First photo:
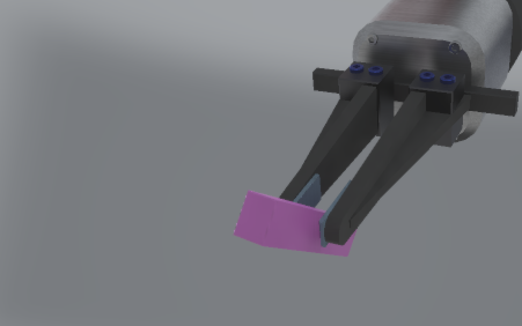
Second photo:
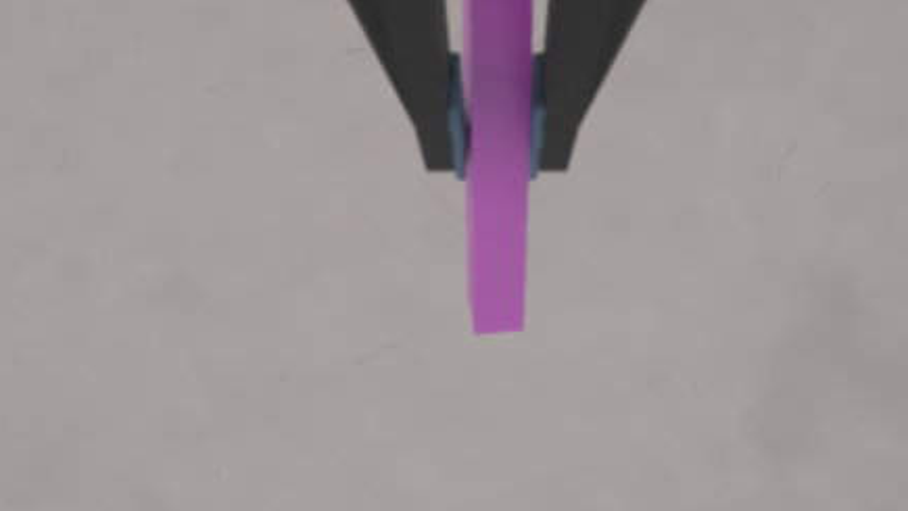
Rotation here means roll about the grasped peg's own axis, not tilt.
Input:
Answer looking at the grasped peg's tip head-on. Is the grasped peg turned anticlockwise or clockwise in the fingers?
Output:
Clockwise

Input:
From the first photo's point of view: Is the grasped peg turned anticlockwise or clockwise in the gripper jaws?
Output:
Clockwise

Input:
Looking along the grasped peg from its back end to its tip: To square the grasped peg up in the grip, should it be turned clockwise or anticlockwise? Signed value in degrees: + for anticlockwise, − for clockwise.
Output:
-8
